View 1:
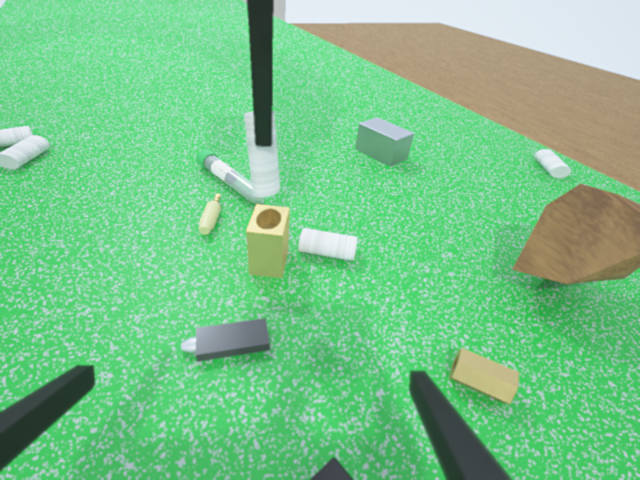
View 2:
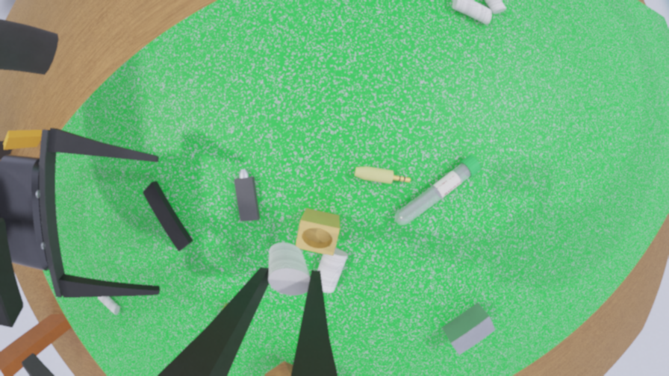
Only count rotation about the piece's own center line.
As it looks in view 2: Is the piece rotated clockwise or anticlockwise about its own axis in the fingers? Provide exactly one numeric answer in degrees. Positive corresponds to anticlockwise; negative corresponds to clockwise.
-15
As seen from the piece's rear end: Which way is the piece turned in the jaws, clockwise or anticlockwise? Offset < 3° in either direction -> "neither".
clockwise
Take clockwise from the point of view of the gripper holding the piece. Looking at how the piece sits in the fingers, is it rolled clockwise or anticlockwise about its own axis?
clockwise
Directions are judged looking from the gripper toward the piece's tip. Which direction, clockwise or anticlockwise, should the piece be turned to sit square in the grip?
anticlockwise
